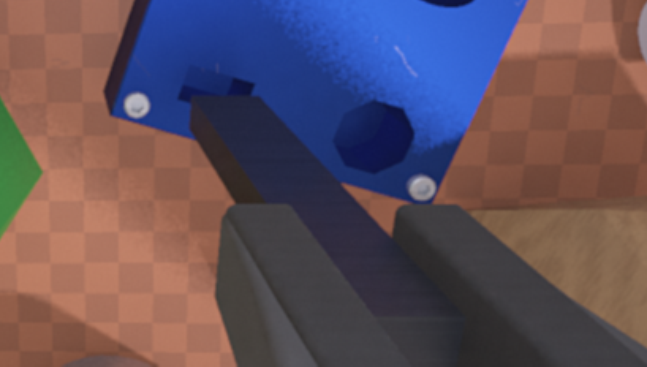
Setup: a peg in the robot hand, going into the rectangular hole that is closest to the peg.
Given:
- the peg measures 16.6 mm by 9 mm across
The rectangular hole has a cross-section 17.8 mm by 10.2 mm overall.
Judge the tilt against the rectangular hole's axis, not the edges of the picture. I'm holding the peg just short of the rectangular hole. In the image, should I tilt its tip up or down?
Down
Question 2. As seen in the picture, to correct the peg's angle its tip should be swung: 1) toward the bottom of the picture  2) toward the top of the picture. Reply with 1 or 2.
1
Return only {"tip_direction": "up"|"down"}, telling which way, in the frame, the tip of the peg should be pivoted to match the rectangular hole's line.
{"tip_direction": "down"}
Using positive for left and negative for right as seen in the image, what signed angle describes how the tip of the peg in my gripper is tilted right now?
3°
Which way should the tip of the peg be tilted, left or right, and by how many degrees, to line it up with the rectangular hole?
Right, 3 degrees
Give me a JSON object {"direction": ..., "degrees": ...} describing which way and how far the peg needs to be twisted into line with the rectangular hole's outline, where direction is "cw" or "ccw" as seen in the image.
{"direction": "cw", "degrees": 16}
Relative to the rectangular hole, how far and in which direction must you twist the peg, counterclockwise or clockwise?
Twist it 16° clockwise.
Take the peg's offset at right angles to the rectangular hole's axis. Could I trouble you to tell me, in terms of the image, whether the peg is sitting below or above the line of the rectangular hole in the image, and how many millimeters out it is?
Below, 1.8 mm
